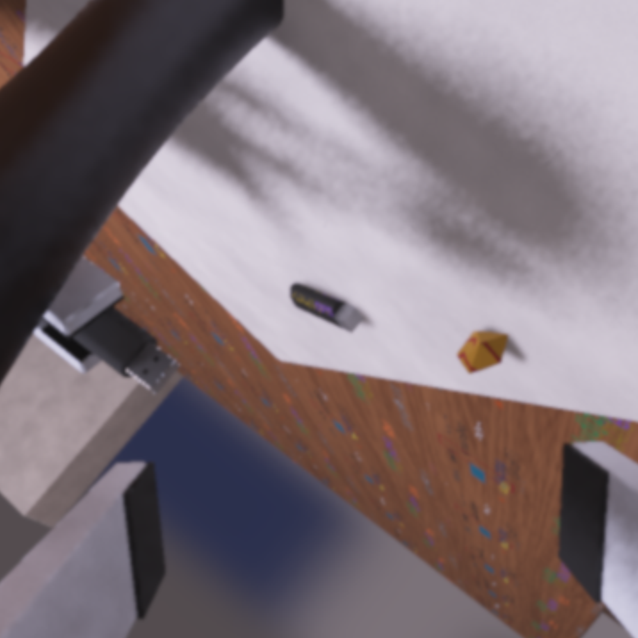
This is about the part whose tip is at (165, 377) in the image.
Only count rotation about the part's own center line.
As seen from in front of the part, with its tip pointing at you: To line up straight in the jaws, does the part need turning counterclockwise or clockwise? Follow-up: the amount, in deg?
18° clockwise
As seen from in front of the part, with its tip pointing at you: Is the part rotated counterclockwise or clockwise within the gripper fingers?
Counterclockwise
